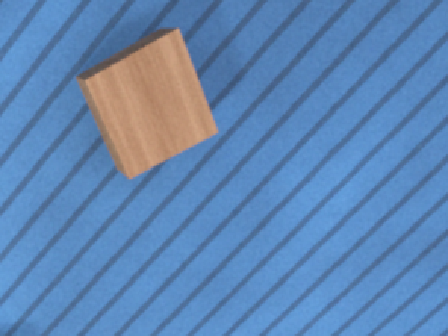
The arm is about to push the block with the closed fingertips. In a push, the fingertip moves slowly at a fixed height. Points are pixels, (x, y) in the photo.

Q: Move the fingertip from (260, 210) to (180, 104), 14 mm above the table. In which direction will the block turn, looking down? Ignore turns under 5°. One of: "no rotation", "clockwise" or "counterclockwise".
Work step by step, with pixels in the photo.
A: In the photo, it goes mostly up.
The center of mass is at (145, 103). Projected to the push's height, it's at (149, 105).
The push's line passes right of the center of mass.
Pushing up, right of the center of mass, turns it counterclockwise.
Answer: counterclockwise
